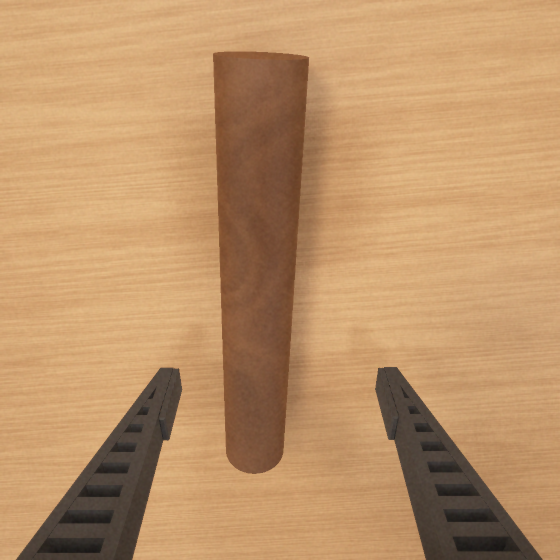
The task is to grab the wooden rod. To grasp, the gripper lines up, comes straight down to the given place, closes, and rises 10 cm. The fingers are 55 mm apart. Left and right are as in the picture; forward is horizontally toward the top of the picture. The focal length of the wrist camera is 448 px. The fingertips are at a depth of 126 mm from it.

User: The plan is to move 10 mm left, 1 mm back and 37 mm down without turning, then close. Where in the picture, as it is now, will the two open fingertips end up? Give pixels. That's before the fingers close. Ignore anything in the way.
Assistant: (172, 308) and (328, 307)

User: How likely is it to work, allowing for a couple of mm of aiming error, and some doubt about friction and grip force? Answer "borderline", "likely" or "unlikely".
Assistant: borderline
